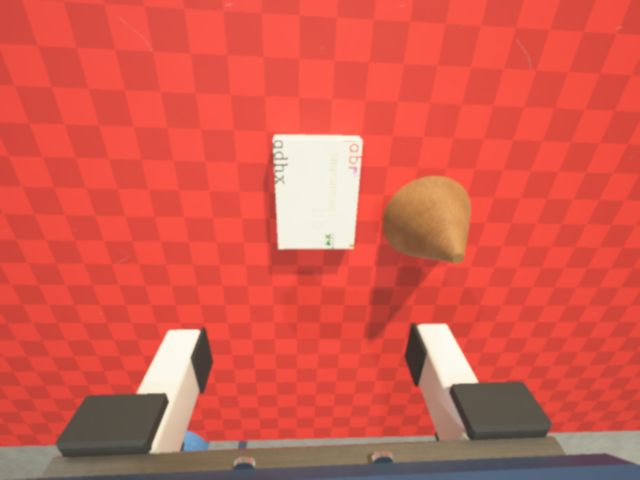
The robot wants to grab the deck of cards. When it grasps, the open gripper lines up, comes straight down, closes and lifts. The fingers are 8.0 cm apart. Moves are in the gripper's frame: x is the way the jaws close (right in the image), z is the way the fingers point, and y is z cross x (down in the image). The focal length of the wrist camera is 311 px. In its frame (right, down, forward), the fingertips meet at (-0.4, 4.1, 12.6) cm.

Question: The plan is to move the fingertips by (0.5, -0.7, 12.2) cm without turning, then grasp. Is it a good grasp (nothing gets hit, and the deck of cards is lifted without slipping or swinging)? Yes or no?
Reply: No

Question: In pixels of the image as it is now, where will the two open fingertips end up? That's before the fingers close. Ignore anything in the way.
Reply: (259, 208) and (367, 207)

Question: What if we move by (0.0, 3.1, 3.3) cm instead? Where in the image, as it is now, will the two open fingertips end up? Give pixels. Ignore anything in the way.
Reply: (235, 337) and (381, 334)

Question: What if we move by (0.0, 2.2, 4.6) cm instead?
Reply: (237, 308) and (378, 305)
